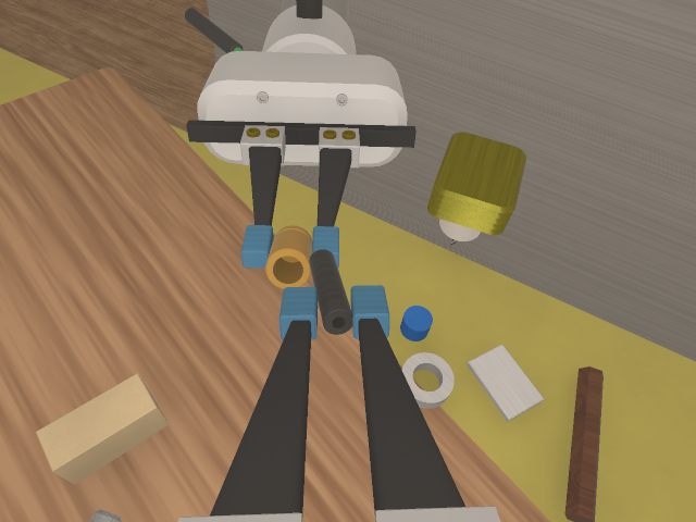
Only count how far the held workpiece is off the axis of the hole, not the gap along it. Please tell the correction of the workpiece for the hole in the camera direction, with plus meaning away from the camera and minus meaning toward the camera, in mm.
+5.3 mm
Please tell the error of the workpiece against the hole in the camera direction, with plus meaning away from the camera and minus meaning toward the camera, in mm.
-5.3 mm
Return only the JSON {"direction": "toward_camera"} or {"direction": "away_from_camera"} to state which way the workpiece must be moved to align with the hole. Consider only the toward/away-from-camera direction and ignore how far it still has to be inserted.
{"direction": "away_from_camera"}
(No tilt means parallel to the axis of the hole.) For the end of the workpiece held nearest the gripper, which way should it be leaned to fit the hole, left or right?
left
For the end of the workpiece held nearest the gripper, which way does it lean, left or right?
right
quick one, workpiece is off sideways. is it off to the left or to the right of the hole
to the right
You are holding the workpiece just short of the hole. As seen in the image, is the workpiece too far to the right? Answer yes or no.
Yes
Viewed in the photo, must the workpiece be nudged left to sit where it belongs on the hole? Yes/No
Yes
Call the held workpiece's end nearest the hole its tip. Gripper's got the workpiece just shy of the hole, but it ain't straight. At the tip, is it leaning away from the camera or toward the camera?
Toward
